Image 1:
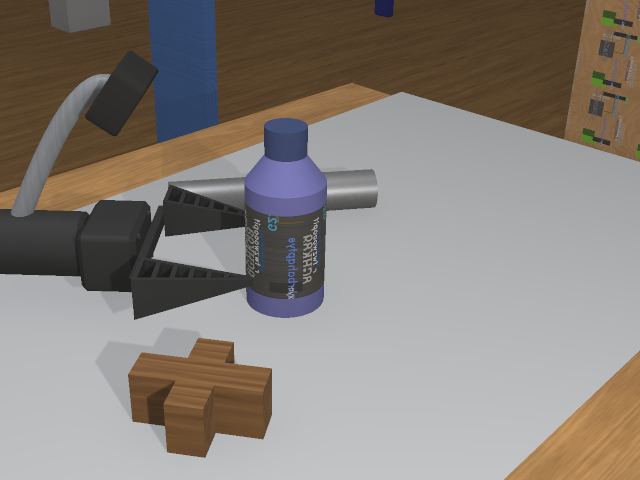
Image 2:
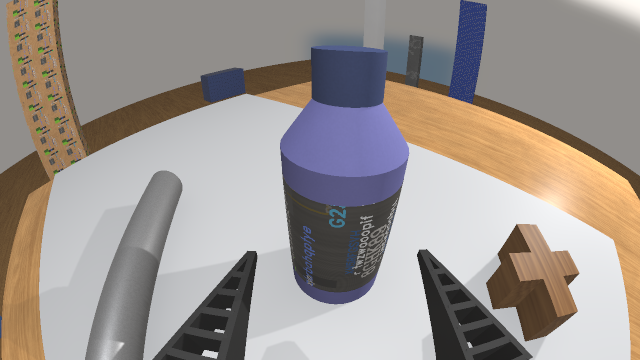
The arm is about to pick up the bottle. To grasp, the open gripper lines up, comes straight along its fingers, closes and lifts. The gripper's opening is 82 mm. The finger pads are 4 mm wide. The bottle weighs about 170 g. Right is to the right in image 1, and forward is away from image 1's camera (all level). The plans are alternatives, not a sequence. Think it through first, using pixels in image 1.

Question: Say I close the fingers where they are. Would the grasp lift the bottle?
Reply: Open fingertips: (252, 279) and (262, 222)
Their height above the table: 37 mm
Way in: clear.
The fingers overlap it by 8 mm from their tips.
They meet a corner or a slope.
That's too steep for friction to hold.
Answer: No.

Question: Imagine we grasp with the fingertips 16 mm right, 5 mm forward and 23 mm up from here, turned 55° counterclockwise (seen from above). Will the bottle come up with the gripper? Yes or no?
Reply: Open fingertips: (234, 200) and (330, 234)
Their height above the table: 60 mm
Way in: clear.
The fingers overlap it by 30 mm from their tips.
Width at the pads: 54 mm
Once gripped, the pads press on it head-on.
Weight: about 170 g
Center of mass: (285, 229)
The pads can hold that.
Answer: Yes

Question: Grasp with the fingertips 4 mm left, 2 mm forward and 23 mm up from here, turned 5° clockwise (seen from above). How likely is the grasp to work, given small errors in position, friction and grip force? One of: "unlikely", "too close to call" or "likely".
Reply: Open fingertips: (239, 245) and (261, 191)
Their height above the table: 61 mm
Way in: clear.
The fingers overlap it by 4 mm from their tips.
They meet a corner or a slope.
That's too steep for friction to hold.
Answer: unlikely

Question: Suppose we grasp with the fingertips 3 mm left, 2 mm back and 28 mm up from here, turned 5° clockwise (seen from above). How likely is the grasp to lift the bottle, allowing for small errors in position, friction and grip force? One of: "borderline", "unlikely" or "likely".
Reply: Open fingertips: (241, 242) and (262, 188)
Their height above the table: 65 mm
Way in: clear.
The fingers overlap it by 6 mm from their tips.
They only catch its edge, so the first finger pushes it aside.
Answer: unlikely

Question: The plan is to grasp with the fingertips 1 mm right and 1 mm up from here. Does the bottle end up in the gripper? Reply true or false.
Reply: Open fingertips: (255, 277) and (264, 220)
Their height above the table: 39 mm
Way in: clear.
The fingers overlap it by 10 mm from their tips.
They meet a corner or a slope.
That's too steep for friction to hold.
Answer: false
